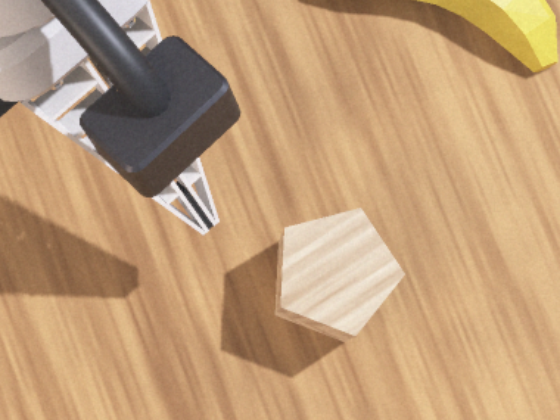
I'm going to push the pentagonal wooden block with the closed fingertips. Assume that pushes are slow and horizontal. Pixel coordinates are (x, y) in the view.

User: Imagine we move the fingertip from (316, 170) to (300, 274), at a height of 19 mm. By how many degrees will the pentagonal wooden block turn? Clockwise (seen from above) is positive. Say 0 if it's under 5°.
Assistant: -35
